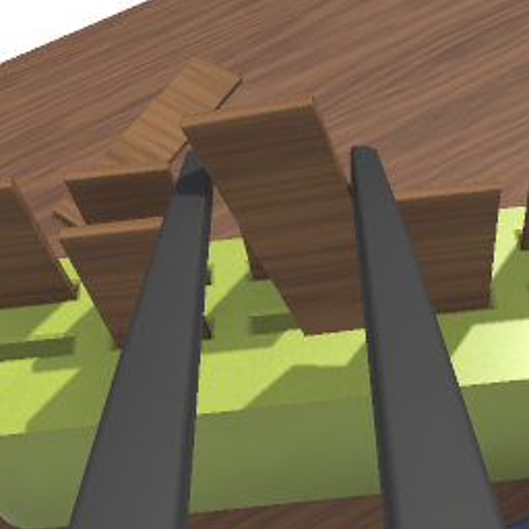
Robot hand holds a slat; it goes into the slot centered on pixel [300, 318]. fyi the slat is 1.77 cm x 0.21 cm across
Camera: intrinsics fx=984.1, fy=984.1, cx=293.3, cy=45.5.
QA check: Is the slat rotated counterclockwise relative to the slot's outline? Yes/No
No

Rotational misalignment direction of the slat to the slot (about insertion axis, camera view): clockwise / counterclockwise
clockwise

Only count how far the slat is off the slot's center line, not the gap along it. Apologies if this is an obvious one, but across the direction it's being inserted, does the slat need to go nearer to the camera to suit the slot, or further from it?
further

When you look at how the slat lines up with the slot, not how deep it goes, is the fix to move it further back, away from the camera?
Yes

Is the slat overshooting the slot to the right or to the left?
right

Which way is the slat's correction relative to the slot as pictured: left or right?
Left

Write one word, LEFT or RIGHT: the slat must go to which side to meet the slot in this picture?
LEFT

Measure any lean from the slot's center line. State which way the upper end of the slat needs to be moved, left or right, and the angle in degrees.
Right, 9 degrees

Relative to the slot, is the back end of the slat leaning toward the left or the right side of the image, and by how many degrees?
Toward the left side, 9 degrees

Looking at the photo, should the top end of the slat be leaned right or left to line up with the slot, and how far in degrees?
Right, 9°
